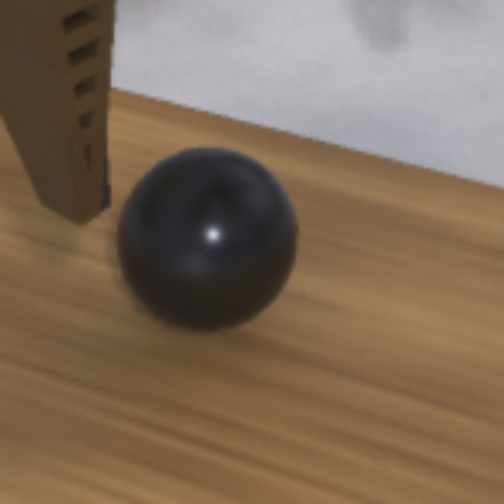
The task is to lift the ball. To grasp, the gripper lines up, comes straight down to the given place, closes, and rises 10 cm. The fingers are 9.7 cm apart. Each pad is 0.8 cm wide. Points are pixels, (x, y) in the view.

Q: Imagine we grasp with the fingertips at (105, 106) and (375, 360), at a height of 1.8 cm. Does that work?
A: Yes.
